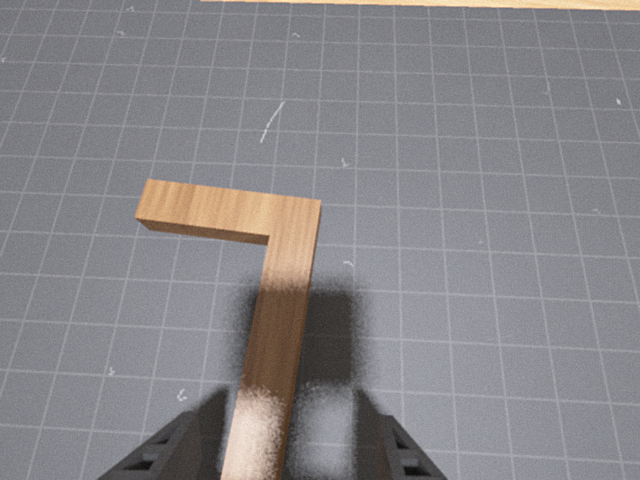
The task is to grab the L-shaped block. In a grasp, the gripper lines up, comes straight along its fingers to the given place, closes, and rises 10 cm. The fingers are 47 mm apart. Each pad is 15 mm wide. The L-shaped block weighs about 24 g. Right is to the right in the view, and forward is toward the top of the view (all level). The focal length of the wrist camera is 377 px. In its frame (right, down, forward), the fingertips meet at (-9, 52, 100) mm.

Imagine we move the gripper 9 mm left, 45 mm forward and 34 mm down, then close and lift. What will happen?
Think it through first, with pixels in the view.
Open fingertips: (216, 295) and (336, 297)
Their height above the table: 8 mm
Way in: clear.
The fingers overlap it by 13 mm from their tips.
Width at the pads: 20 mm
Once gripped, the pads press on it head-on.
Weight: about 24 g
Center of mass: (253, 283)
The pads can hold that.
Answer: It's held firmly, and lifts cleanly.
